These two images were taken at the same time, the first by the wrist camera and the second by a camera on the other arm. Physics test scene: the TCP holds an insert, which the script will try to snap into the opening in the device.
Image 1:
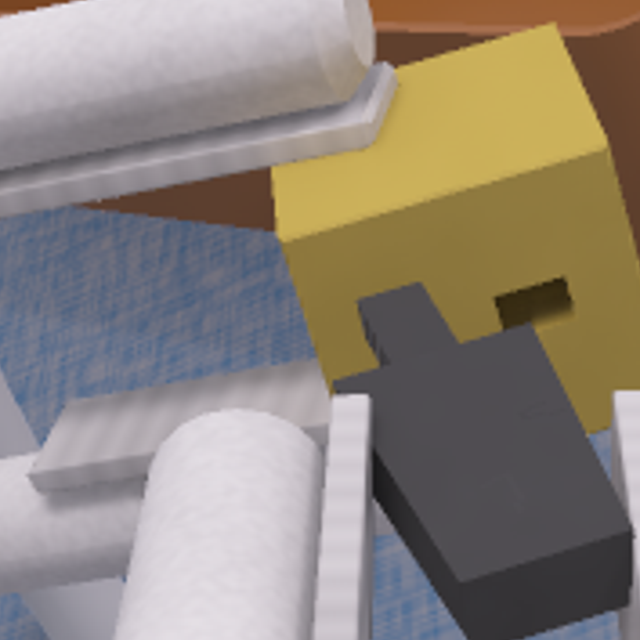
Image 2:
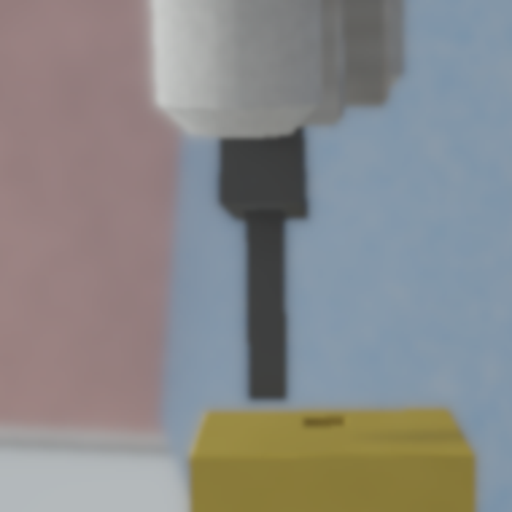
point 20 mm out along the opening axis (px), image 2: (321, 142)

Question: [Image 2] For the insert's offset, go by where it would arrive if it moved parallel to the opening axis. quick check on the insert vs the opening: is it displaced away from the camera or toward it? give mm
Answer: toward the camera, 8.3 mm

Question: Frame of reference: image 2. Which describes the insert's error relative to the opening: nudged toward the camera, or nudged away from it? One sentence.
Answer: It's nudged toward the camera.
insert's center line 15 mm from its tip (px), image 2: (265, 180)
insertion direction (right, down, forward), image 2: [0.01, 0.98, 0.20]
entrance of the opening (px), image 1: (535, 308)

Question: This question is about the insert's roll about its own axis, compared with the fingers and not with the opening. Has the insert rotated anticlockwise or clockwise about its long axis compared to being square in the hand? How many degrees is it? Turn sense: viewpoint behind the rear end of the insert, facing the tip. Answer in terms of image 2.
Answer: anticlockwise, 11 deg
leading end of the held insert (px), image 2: (268, 401)

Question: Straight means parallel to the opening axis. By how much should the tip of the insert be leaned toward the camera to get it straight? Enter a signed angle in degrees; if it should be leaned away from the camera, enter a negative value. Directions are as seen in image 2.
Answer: -8°

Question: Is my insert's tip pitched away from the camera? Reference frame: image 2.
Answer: No.
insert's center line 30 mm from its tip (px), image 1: (522, 534)
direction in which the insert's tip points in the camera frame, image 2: [0.01, 1.00, 0.06]
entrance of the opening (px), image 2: (324, 421)
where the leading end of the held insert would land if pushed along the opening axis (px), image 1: (388, 289)
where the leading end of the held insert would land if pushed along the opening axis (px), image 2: (268, 440)
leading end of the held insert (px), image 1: (392, 308)
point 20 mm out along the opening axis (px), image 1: (583, 459)

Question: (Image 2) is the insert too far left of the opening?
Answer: yes

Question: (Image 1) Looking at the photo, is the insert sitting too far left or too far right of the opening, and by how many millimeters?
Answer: Too far left, 8.5 mm

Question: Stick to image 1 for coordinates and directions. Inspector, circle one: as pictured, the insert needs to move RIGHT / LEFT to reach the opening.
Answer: Right
